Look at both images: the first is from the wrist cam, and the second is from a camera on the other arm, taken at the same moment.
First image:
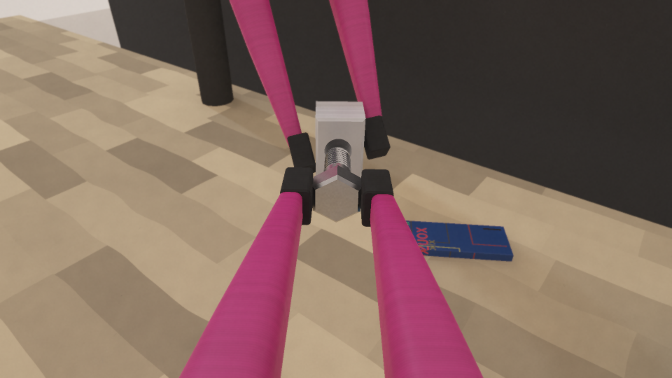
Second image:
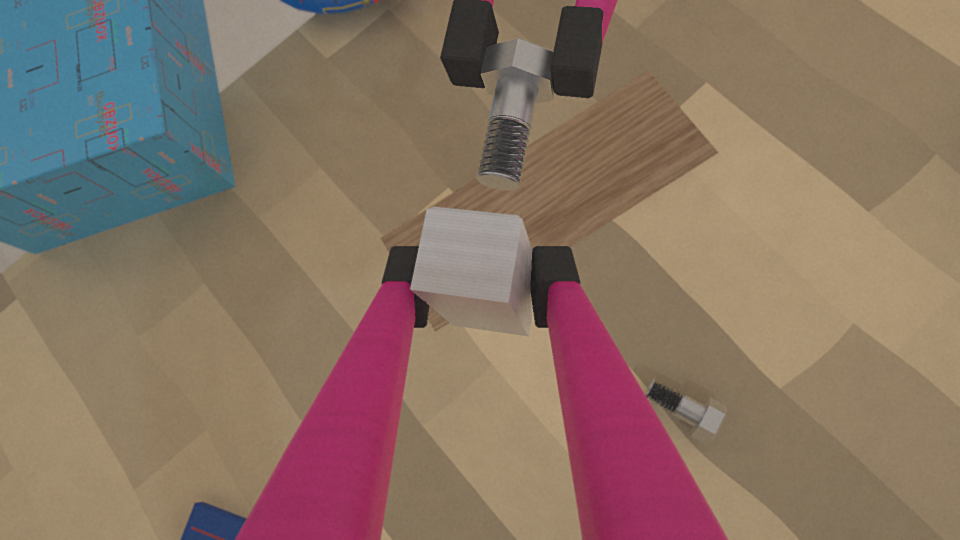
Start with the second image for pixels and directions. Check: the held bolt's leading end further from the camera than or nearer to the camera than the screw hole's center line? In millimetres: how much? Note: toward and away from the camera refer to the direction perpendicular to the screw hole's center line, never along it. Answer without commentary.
2.7 mm nearer
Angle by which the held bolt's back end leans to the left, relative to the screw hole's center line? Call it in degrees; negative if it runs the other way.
-1.4
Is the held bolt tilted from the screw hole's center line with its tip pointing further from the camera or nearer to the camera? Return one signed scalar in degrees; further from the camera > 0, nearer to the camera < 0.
3.0
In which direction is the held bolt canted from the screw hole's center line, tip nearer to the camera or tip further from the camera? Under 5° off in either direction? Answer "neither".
neither
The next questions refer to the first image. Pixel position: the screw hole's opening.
[338, 151]
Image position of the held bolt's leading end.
[337, 158]
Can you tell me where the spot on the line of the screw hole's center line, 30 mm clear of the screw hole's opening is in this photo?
[340, 192]
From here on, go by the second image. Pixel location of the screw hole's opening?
[489, 232]
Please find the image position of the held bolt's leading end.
[497, 182]
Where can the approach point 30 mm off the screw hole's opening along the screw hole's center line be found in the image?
[511, 109]
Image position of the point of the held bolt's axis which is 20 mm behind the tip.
[514, 99]
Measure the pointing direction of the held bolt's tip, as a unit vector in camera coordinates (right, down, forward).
[-0.20, 0.96, -0.18]
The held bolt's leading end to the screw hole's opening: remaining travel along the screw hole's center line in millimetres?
10.7 mm
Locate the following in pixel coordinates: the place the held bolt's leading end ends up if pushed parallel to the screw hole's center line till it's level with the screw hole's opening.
[489, 228]
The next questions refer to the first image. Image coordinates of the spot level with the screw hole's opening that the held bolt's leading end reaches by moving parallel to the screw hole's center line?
[337, 145]
